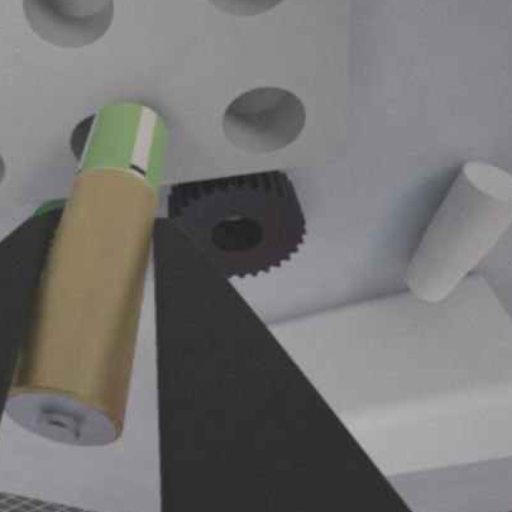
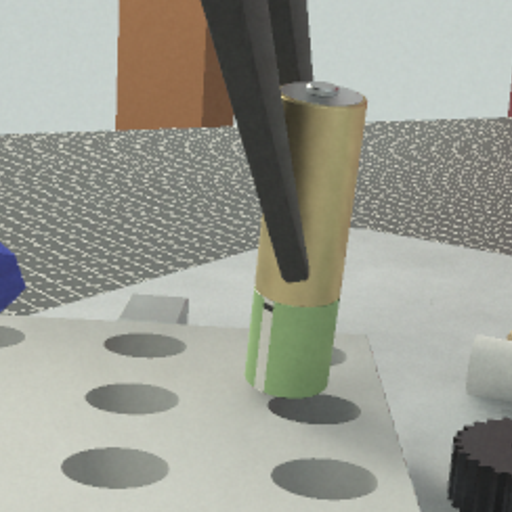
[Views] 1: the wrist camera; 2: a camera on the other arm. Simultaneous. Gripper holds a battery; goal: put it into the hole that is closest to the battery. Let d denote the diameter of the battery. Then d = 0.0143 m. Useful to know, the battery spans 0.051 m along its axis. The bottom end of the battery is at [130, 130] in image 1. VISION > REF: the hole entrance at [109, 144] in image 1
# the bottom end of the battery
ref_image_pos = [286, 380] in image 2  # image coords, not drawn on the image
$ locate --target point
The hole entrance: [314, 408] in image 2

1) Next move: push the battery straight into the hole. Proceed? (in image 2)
Not yet. Tilt the battery's rear end 3° left and 8° to the far side, pivoting on its tip. Shift the battery 5.1 mm right and 5.1 mm to the near side. Then slide it straight in.
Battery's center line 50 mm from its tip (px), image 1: [60, 420]
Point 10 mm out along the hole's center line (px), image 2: [318, 351]
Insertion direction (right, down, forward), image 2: [-0.06, 0.95, 0.32]
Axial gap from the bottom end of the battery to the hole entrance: 2.9 mm
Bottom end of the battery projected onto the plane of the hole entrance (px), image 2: [284, 396]
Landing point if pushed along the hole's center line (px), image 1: [130, 121]

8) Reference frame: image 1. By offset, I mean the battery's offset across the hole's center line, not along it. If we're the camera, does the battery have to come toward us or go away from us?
away from us
